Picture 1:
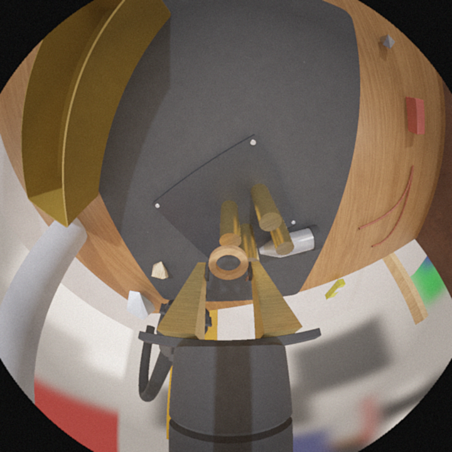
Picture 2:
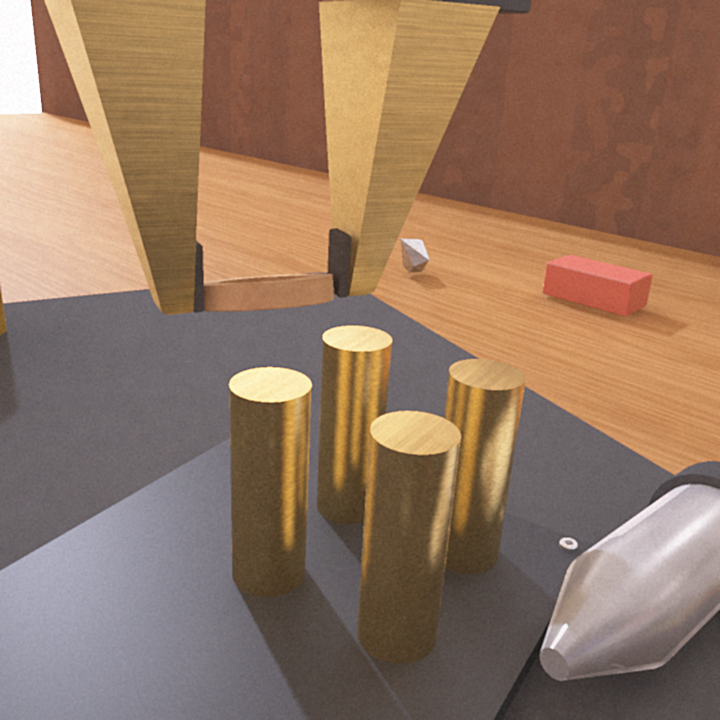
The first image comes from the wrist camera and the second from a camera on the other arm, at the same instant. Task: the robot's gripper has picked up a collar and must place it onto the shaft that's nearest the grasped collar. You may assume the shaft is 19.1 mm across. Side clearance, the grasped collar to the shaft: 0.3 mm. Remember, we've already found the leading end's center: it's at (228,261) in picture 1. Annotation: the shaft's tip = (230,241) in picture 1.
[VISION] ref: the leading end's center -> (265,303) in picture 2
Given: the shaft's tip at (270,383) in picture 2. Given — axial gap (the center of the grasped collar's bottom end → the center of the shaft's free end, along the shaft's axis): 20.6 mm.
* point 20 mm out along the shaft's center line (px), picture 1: (231,258)
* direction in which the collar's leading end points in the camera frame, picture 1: [0.00, -0.41, 0.91]
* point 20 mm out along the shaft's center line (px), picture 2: (271,302)
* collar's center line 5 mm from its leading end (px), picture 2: (263,281)
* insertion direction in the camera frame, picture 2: [-0.05, 0.92, 0.39]
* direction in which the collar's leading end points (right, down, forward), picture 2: [0.06, 0.98, 0.16]
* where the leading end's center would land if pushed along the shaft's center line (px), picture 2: (265,388)
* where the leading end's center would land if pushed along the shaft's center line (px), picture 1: (228,242)
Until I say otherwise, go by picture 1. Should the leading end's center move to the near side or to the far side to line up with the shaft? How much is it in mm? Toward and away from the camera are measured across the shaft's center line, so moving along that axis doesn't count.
1.8 mm to the near side
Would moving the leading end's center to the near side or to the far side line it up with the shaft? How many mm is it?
1.8 mm to the near side
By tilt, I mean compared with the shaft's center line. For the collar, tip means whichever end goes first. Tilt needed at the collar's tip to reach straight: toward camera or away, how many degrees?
Toward, 15°
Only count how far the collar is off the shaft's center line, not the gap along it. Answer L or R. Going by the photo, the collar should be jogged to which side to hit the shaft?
R
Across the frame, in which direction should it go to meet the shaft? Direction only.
right
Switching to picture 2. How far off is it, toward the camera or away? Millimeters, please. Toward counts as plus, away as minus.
+2.5 mm
